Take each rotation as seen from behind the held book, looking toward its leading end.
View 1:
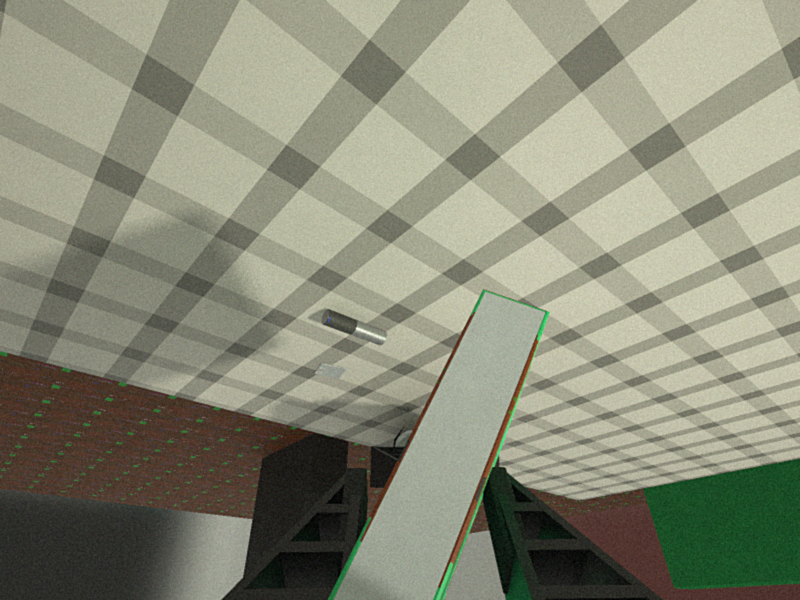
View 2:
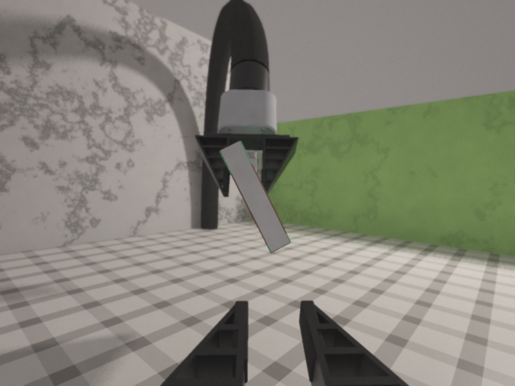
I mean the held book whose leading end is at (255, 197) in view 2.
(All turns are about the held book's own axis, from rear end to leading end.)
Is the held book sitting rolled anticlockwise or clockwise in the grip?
Clockwise
